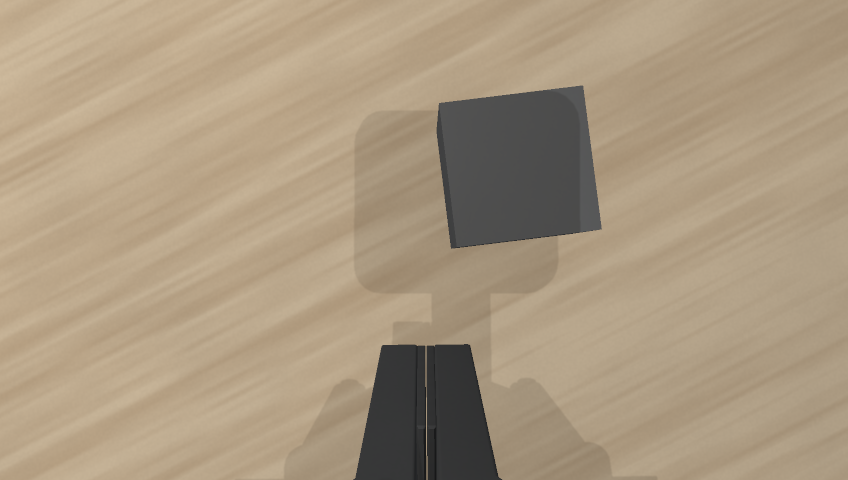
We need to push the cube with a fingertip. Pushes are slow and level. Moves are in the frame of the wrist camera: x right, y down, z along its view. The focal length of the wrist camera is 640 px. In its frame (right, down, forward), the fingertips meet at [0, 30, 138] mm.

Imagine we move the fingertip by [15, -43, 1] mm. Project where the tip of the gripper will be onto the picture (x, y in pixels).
[497, 181]

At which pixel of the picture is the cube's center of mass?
[510, 175]

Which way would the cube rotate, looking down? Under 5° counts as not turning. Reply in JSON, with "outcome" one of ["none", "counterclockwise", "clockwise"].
{"outcome": "clockwise"}

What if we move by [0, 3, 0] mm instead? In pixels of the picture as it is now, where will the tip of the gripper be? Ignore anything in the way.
[426, 391]

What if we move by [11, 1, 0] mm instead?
[475, 383]
